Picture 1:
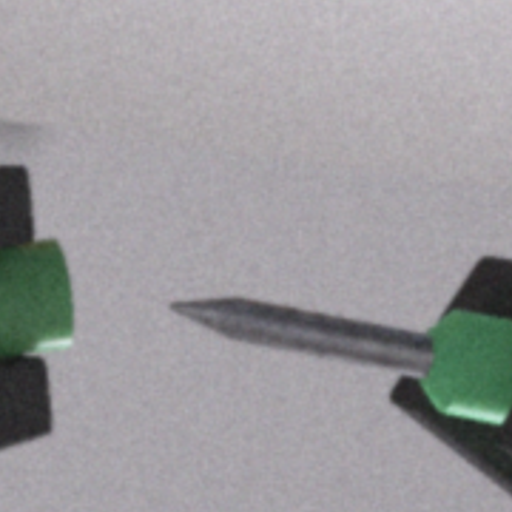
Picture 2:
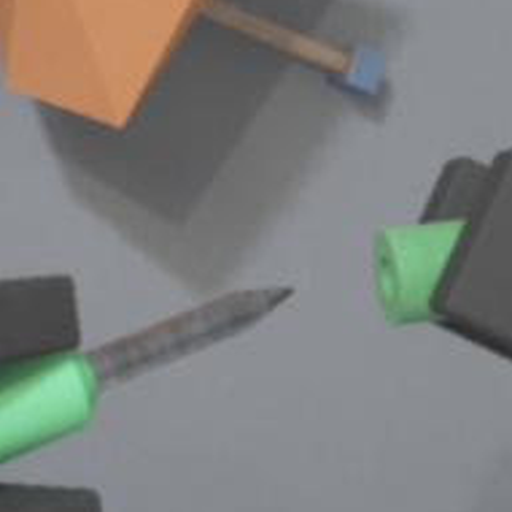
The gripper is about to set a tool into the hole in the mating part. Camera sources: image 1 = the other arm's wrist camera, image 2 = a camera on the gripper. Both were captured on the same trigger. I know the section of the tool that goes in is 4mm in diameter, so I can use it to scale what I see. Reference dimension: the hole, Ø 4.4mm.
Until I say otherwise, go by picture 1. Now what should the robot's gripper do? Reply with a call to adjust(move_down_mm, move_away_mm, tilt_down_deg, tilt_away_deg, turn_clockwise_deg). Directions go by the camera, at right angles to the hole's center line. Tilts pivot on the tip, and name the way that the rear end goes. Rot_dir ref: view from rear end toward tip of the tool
adjust(-2.4, -0.5, -18, 11, 0)
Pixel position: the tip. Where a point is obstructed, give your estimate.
(169, 305)
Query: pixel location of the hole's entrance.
(59, 292)
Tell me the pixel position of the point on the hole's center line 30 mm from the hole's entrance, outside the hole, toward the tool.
(366, 255)
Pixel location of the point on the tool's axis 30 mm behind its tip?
(493, 369)
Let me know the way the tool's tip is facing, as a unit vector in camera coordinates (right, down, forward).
[-0.98, -0.19, 0.04]
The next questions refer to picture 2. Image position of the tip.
(292, 289)
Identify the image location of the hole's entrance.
(386, 278)
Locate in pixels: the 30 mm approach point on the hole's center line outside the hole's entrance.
(99, 313)
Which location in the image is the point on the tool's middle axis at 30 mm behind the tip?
(28, 398)
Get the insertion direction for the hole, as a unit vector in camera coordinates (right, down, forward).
[0.99, -0.12, 0.02]
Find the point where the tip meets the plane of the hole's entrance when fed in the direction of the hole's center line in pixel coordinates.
(392, 277)
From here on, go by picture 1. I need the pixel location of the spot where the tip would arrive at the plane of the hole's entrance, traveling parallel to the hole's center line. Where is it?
(61, 319)
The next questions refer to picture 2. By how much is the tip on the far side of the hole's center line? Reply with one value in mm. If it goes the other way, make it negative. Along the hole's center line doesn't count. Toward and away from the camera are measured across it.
-2.4
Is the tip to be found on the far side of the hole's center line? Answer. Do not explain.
No
